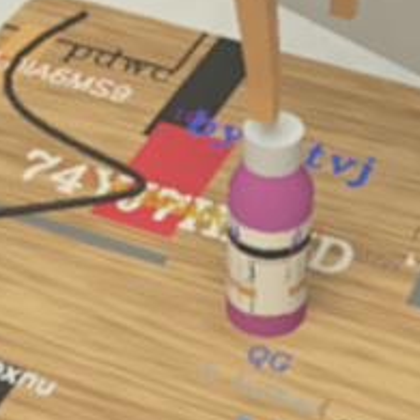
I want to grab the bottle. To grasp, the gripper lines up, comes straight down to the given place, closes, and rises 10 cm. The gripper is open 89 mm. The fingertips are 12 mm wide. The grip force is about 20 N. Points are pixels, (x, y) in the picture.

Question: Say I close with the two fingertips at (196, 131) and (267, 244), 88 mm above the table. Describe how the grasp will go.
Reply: It slips out as the fingers close.
